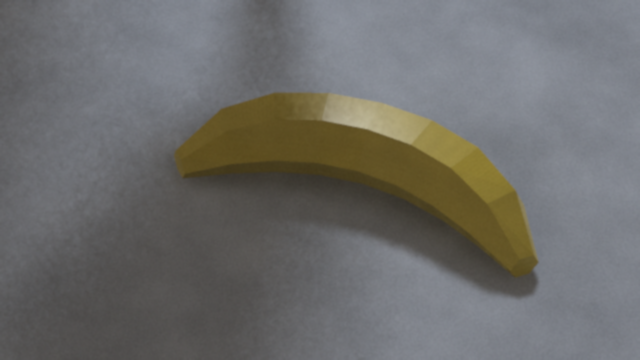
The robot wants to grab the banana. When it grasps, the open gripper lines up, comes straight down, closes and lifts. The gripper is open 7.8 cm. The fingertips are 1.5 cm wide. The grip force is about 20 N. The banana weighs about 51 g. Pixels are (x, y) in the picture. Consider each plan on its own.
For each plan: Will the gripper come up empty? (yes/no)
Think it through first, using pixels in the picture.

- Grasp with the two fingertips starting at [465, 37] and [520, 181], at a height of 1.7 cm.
Way in: a finger hits the banana at [498, 177].
Answer: yes

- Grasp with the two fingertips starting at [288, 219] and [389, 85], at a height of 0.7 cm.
Way in: clear.
The fingers overlap it by 1.8 cm from their tips.
Width at the pads: 3.2 cm
Once gripped, the pads press on it head-on.
Weight: about 51 g
Center of mass: [366, 157], 1.3 cm horizontally from the middle of where it's gripped
The pads can hold that.
Answer: no
